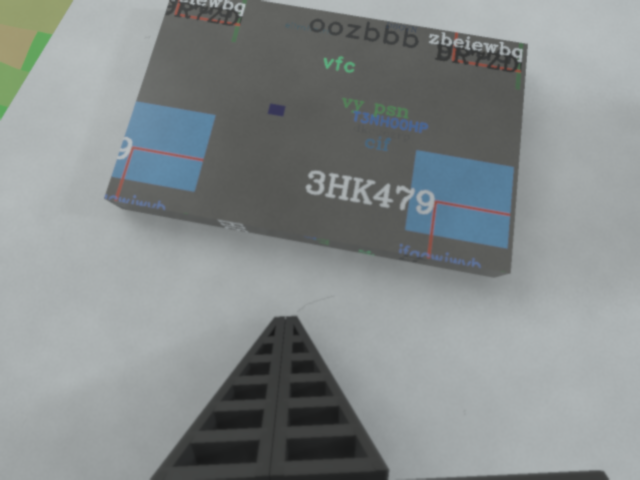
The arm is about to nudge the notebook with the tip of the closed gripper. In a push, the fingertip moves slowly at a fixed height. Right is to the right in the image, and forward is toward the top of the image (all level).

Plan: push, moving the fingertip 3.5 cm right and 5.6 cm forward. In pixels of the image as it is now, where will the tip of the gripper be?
(387, 165)

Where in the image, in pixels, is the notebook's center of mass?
(327, 125)

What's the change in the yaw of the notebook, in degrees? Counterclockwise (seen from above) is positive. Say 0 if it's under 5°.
22

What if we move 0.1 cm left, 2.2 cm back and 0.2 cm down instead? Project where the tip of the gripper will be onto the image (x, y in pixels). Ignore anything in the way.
(283, 395)

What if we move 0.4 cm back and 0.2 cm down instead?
(287, 340)
